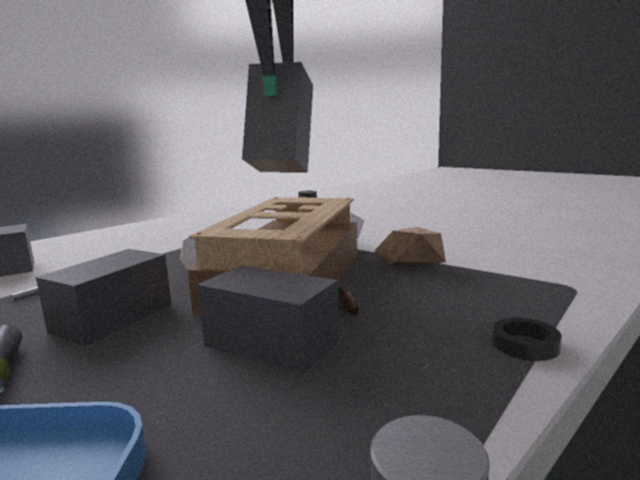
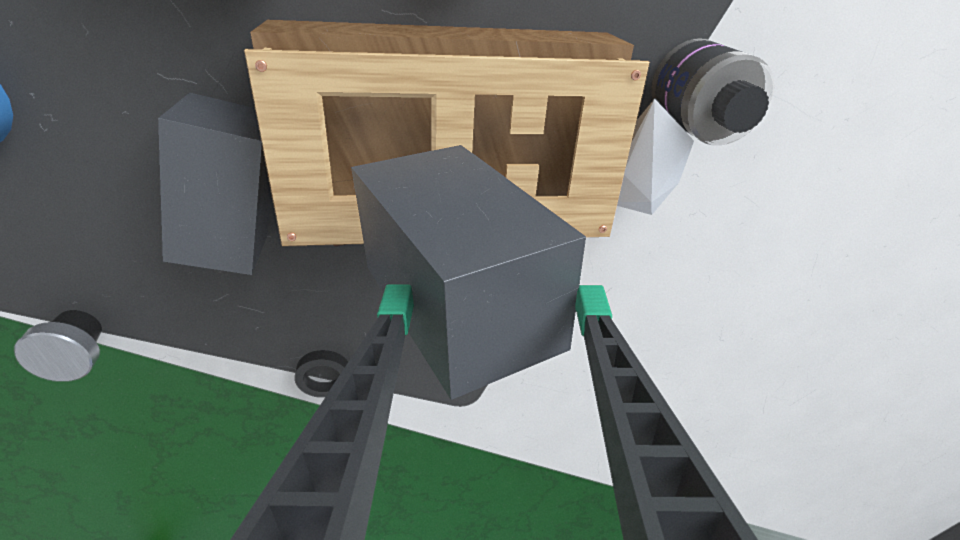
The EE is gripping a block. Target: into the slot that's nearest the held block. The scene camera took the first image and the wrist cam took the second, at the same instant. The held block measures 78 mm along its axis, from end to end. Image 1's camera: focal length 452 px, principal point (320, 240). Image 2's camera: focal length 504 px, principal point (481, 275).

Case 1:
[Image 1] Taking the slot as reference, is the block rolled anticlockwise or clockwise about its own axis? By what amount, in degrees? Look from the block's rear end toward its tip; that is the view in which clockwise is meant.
4 degrees anticlockwise

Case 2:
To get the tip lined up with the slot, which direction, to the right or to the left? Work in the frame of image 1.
left

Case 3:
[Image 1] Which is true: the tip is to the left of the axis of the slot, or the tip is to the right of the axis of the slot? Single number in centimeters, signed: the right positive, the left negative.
1.17

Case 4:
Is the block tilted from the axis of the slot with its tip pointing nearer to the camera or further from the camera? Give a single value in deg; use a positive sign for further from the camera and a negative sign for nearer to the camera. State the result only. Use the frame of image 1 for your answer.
-19

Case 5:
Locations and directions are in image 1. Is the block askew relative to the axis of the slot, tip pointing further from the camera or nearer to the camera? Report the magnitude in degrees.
19 degrees nearer

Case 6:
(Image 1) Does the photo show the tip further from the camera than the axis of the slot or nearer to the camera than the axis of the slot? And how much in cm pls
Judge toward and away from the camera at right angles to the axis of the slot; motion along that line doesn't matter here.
0.92 cm further

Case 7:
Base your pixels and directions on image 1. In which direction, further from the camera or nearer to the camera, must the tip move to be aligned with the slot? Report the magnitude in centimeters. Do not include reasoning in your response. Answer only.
0.92 cm nearer
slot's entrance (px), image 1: (265, 222)
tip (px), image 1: (276, 166)
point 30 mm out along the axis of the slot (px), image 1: (263, 185)
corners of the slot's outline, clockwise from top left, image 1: (226, 227), (251, 215), (301, 216), (282, 229)
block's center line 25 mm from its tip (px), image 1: (278, 136)
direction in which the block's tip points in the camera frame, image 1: [-0.06, 1.00, -0.08]
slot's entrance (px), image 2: (380, 150)
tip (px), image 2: (413, 207)
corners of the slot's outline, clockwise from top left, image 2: (321, 96), (431, 98), (431, 196), (333, 197)
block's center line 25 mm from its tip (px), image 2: (439, 236)
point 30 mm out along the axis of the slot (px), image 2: (379, 176)
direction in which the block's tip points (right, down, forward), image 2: [-0.48, -0.51, 0.71]
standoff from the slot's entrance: 4.40 cm
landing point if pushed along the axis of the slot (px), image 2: (409, 165)
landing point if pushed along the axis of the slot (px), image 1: (279, 219)
